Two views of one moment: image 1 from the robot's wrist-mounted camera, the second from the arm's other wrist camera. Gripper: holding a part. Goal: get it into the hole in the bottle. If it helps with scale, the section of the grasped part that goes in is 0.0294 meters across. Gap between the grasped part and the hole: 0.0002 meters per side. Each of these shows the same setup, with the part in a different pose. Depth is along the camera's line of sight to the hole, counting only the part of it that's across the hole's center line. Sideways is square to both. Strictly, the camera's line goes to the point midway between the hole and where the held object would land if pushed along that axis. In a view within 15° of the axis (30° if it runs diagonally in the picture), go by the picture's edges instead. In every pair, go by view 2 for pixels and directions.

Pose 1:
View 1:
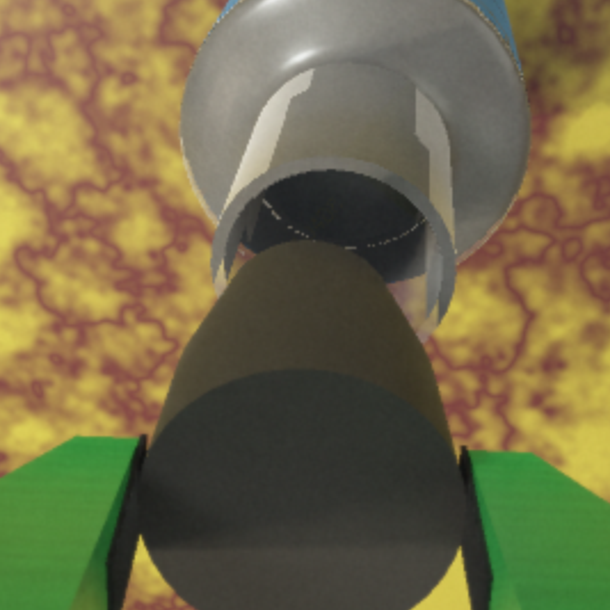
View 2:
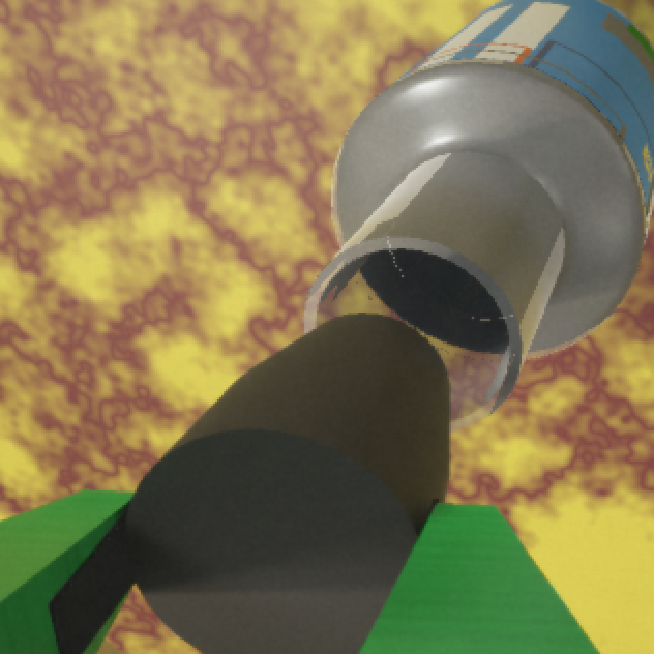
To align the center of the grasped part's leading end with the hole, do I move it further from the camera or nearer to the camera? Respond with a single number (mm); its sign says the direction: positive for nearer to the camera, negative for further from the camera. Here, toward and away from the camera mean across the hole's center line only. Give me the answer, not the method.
1.7
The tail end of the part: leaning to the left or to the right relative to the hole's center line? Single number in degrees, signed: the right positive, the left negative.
2
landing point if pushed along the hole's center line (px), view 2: (398, 343)

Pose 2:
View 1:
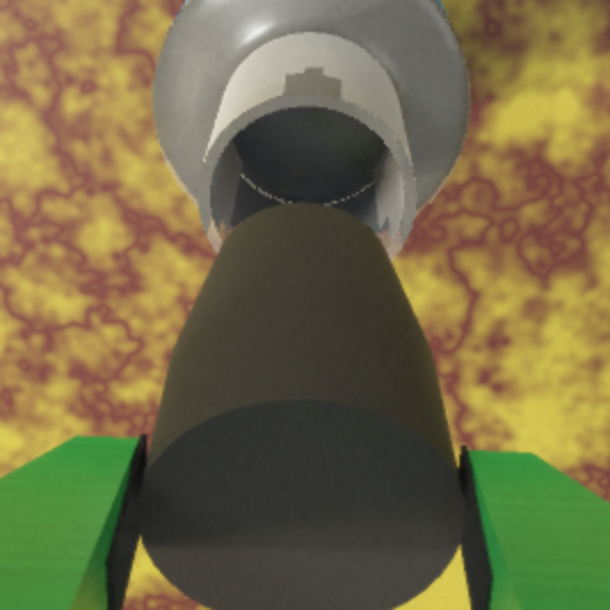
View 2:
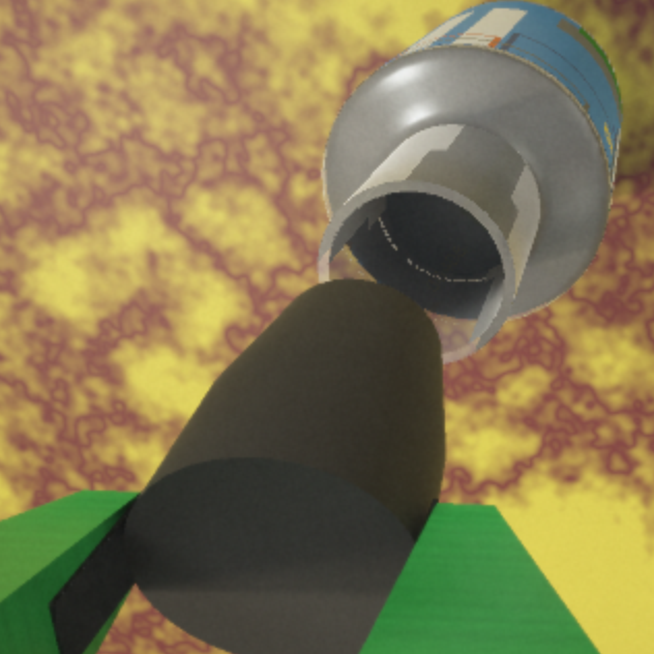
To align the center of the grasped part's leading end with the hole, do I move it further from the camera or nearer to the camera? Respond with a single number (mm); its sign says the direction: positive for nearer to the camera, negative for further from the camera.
-2.4
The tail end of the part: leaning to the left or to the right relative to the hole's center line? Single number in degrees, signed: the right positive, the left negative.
7
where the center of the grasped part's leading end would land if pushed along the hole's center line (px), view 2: (415, 260)

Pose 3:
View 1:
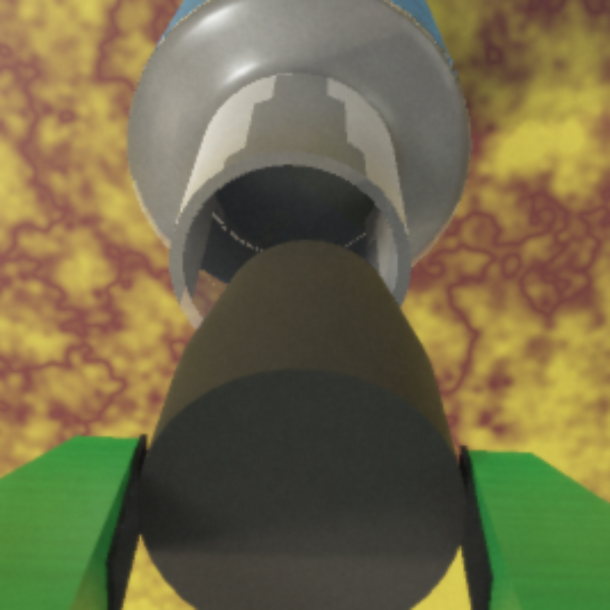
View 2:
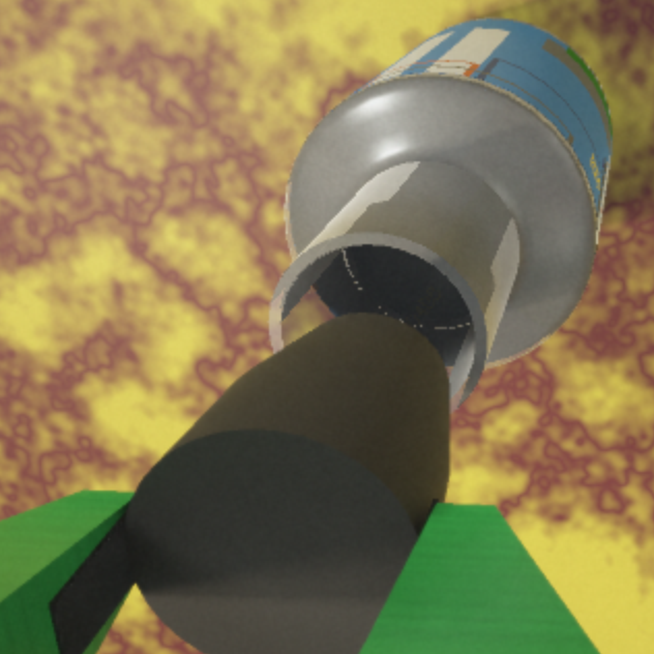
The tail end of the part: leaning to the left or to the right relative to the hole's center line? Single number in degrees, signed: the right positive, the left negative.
0
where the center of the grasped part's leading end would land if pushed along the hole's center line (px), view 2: (395, 341)

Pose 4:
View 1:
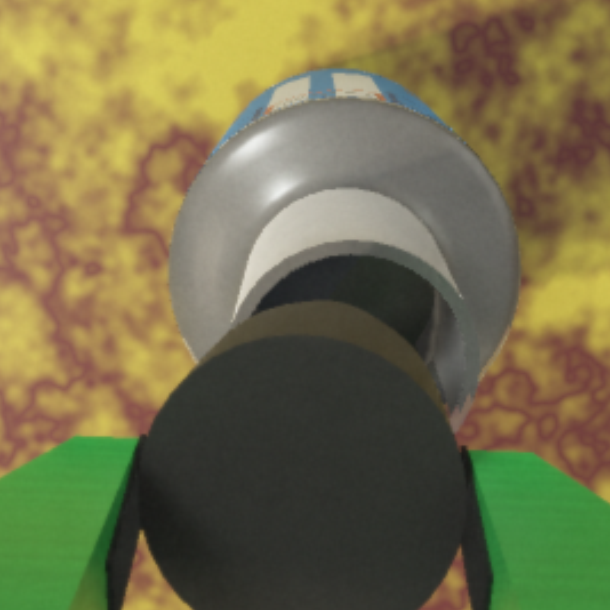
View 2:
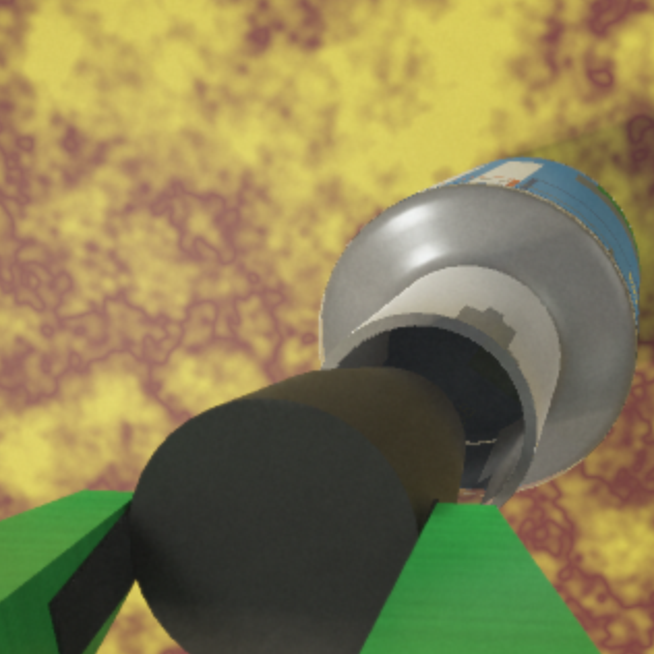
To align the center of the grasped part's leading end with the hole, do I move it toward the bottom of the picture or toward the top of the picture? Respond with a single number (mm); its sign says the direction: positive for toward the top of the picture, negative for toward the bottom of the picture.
1.4
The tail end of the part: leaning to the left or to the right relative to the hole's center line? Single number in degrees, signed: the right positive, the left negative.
-3
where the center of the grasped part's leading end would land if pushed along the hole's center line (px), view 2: (395, 434)
